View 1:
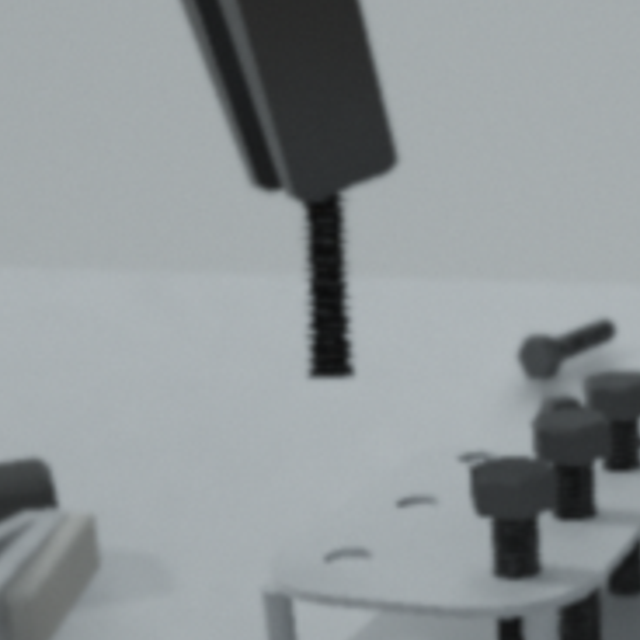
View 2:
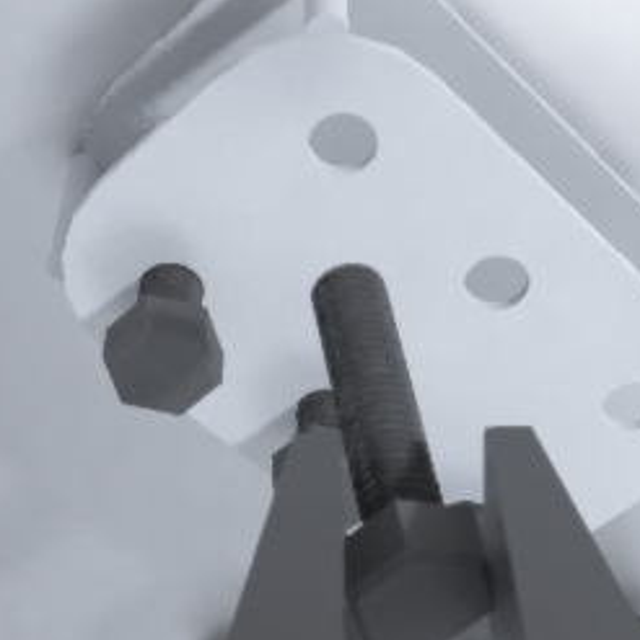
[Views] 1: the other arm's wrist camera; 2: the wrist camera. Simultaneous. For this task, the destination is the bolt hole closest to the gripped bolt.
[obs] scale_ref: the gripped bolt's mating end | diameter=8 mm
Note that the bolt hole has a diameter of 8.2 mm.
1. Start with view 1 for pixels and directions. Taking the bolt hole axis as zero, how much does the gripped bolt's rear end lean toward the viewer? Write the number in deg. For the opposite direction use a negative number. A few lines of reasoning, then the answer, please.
If it were straight, the gripped bolt would be seen about 76° from end-on
It's seen about 86° from end-on
Its rear end leans 86 - 76 = 10° away from the viewer, so its leading end points toward the viewer
=> -10
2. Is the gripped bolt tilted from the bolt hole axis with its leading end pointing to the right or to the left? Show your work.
Leading end at [331, 377]
20 mm back along its center line: [326, 248]
If it were straight, that would be at [319, 250]
The difference has a component of 6.6 px to the right
At about 6.55 px/mm, that's 6.6 / 6.55 = 1.0 mm
Its rear end leans asin(1.0 / 20) = 3° that way, so its leading end points to the left
=> Left
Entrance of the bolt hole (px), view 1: [348, 556]
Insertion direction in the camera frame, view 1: [0.04, 0.95, 0.31]
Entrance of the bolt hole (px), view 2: [343, 144]
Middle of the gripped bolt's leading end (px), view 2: [348, 290]
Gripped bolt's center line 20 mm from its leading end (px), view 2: [381, 425]
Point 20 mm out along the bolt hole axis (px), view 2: [346, 237]
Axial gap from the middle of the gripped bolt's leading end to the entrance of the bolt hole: 30.1 mm
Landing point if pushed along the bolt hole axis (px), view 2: [343, 143]
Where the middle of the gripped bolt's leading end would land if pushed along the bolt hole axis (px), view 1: [348, 556]
